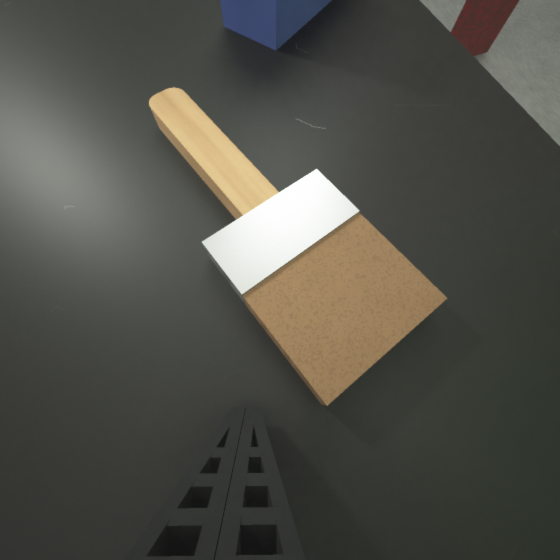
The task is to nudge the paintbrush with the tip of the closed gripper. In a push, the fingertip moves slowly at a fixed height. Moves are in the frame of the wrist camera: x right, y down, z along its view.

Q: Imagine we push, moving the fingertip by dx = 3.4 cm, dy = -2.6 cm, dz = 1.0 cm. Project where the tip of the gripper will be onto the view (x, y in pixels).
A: [342, 328]

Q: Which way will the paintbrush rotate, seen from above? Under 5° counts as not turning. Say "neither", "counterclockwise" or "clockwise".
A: counterclockwise
